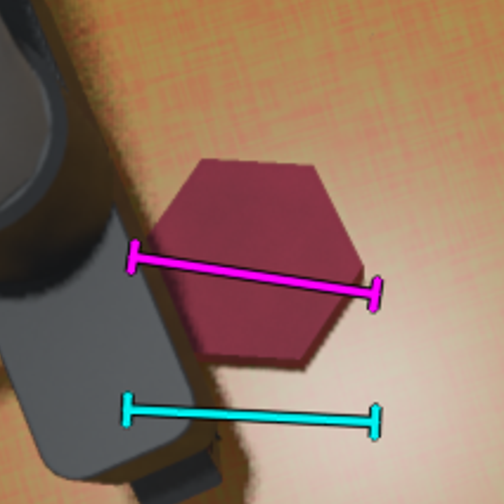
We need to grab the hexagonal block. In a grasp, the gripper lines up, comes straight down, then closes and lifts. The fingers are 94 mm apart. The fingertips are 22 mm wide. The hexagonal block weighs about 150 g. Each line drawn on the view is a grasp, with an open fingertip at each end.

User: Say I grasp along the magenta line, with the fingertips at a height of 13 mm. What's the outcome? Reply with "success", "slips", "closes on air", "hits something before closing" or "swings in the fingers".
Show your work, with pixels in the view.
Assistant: Open fingertips: (133, 257) and (375, 294)
Way in: clear.
The fingers overlap it by 22 mm from their tips.
Width at the pads: 83 mm
Once gripped, the pads press on it head-on.
Weight: about 150 g
Center of mass: (253, 264), 3 mm horizontally from the middle of where it's gripped
The pads can hold that.
Answer: success
